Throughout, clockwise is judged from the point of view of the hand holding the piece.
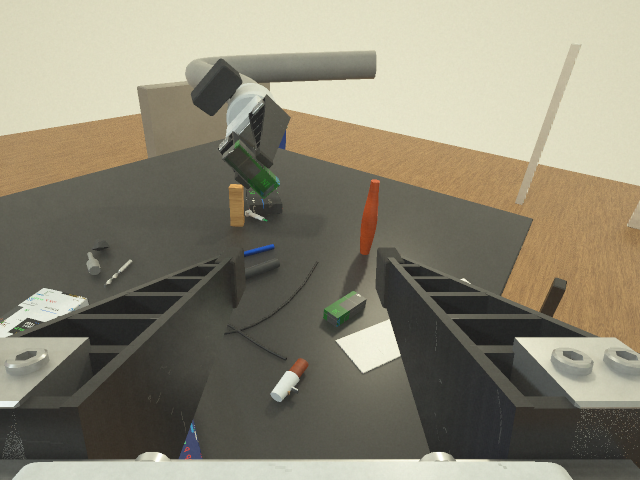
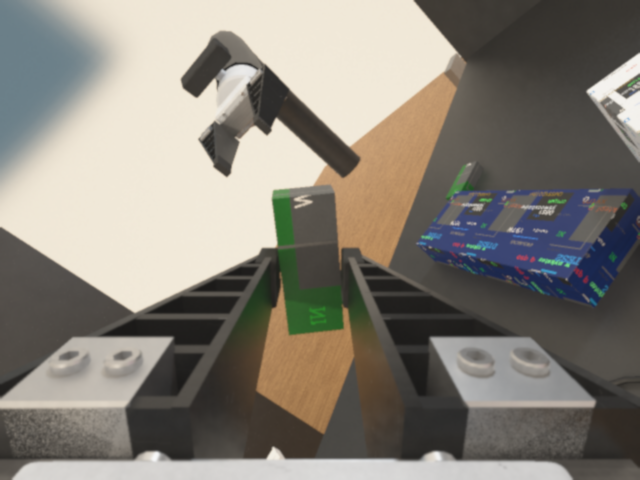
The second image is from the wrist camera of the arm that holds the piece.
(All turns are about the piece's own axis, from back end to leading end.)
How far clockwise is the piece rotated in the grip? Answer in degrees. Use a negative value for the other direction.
-5
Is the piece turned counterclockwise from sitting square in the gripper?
yes
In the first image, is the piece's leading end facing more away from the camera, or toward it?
toward
